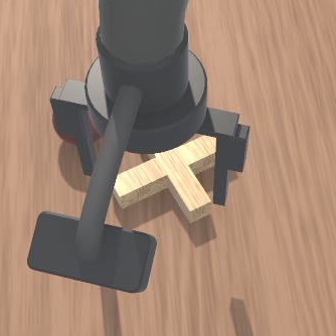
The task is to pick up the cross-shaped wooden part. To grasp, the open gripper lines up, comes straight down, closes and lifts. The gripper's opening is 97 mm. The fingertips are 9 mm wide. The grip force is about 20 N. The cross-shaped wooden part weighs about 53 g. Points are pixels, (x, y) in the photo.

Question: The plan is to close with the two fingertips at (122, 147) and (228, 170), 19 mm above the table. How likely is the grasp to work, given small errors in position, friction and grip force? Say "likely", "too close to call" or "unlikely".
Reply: too close to call
